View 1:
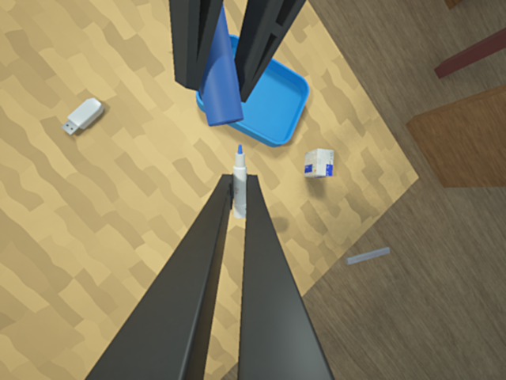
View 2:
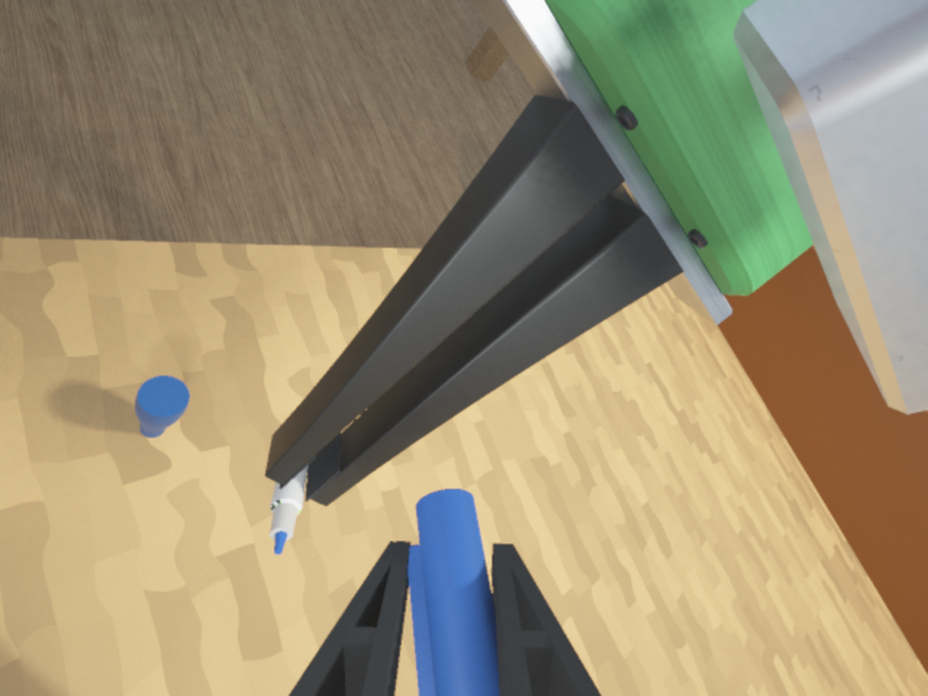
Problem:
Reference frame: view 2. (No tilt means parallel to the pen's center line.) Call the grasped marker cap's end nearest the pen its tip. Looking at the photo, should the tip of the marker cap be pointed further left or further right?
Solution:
It should be pointed further right.
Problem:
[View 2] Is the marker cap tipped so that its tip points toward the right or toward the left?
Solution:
Its tip points toward the left.
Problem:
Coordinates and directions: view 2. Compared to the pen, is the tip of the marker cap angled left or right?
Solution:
Left.
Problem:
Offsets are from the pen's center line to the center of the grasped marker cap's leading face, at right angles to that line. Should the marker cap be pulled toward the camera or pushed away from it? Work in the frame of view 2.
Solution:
pushed
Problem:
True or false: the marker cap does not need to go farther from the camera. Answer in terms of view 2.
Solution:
False
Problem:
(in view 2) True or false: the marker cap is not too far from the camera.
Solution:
True
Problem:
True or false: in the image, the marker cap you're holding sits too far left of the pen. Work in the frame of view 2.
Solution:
False
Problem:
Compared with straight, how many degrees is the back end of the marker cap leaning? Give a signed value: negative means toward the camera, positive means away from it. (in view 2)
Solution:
+14°
